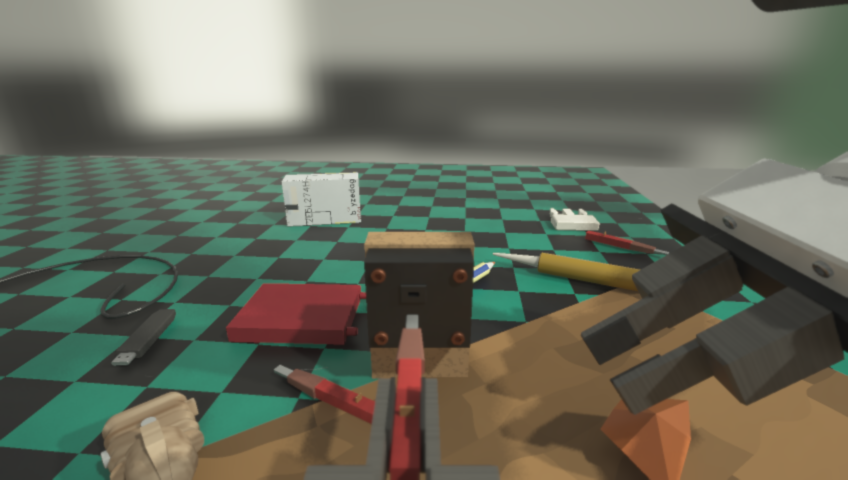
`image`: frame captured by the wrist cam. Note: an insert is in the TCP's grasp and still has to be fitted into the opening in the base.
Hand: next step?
It's lined up and straight, so push it straight in.
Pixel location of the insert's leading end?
(412, 317)
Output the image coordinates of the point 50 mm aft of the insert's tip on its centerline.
(407, 426)
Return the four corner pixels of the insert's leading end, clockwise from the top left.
(406, 315), (418, 315), (418, 319), (406, 319)
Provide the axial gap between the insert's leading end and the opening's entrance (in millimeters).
16.5 mm
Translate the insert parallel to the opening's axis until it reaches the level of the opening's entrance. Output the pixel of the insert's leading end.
(413, 294)
